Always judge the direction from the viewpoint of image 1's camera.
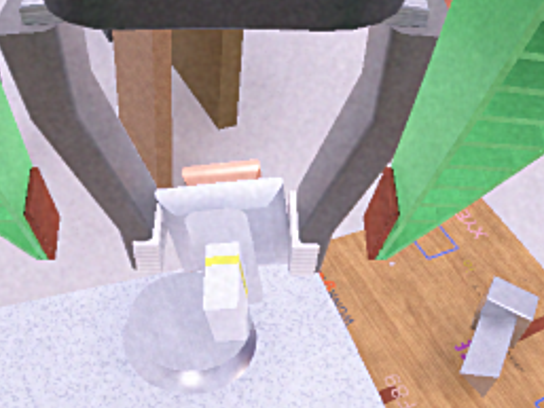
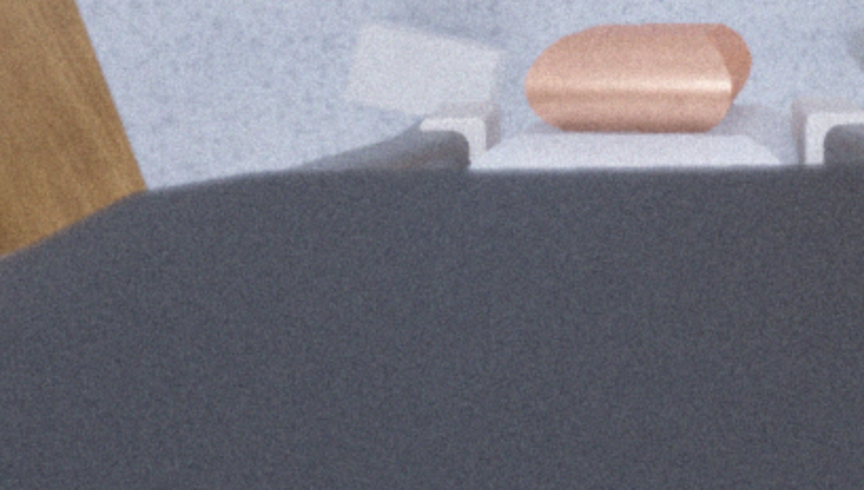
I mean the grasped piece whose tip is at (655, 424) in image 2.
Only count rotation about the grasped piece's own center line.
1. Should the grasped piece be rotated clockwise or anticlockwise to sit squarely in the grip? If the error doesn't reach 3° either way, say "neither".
clockwise
